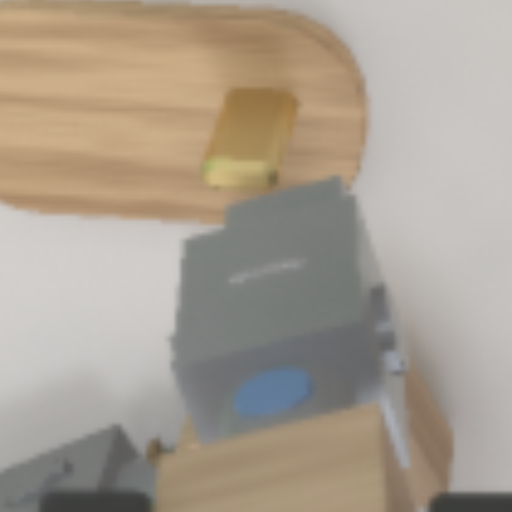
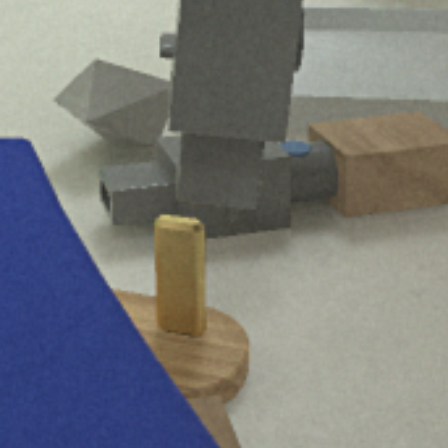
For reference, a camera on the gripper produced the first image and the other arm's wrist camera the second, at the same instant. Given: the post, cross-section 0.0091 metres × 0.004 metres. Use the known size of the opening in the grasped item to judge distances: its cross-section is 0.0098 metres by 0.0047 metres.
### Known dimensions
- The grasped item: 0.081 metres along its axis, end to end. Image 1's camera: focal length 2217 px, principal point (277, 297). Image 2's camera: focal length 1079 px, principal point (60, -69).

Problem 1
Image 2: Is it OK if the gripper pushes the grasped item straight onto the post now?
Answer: No. Swing the grasped item's rear end 6° left, pivoting on its leading end. Turn it 17° clockwise, as seen from its rear end. Move the grasped item 6.4 mm left and 3.4 mm away from the camera. Then guide it straight on.
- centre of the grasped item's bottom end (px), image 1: (293, 221)
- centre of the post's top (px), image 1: (237, 179)
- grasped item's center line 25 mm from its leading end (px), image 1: (292, 337)
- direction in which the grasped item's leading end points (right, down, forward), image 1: [0.01, -0.50, 0.87]
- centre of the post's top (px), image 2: (179, 219)
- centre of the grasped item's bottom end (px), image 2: (215, 194)
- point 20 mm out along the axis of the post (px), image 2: (176, 111)
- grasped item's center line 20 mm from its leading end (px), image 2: (227, 84)
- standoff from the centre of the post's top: 6.4 mm
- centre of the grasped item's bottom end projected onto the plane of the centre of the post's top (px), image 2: (216, 228)
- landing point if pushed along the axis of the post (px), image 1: (299, 194)
